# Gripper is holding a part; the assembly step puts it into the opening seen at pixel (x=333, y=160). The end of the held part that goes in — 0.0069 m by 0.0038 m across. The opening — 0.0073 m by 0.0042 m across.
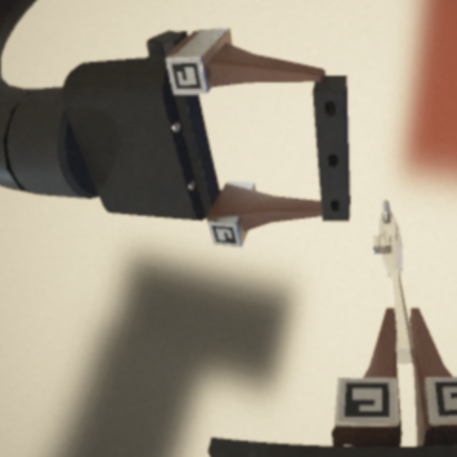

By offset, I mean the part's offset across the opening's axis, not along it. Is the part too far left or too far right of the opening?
right

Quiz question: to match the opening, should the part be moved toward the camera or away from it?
Toward it

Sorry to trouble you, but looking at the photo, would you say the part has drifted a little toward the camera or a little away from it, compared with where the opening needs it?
away

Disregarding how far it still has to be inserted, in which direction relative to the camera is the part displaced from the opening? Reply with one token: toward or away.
away

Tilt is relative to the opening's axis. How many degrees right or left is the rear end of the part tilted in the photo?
4° right.
